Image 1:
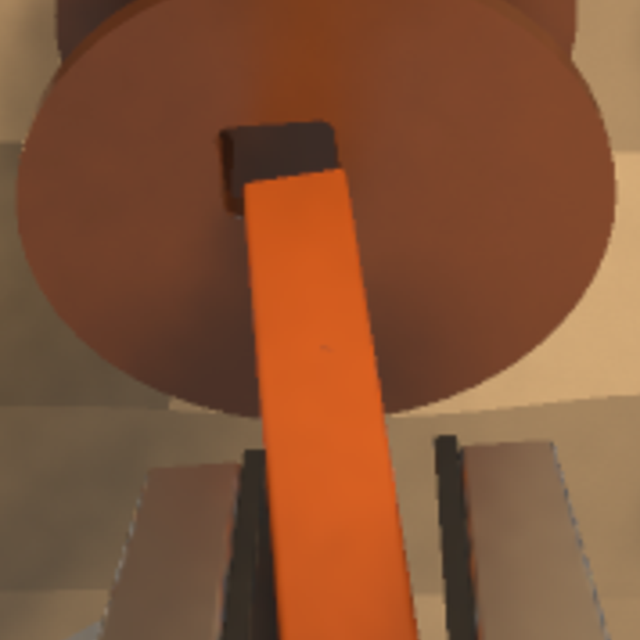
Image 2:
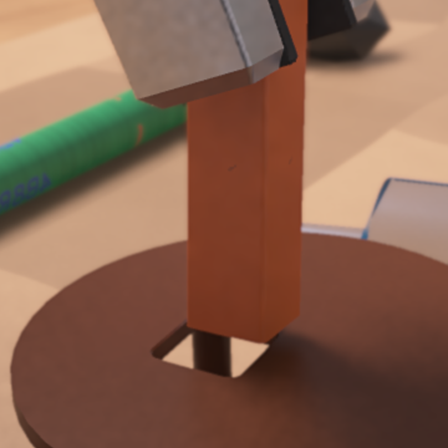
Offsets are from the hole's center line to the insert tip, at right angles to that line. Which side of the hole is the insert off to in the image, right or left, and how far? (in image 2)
Right, 3.2 mm
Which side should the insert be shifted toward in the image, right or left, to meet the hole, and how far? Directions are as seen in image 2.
Left, 3.2 mm
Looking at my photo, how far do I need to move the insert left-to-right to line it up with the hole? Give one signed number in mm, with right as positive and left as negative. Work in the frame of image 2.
-3.2 mm
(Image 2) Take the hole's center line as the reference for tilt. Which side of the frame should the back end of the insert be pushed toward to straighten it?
Left
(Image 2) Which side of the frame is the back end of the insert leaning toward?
Right
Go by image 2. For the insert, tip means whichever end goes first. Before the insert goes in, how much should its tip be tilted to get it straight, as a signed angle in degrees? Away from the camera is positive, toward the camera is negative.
+6°
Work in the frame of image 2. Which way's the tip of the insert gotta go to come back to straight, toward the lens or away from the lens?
Away
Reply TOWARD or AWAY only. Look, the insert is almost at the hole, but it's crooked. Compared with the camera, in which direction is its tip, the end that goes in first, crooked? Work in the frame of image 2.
TOWARD
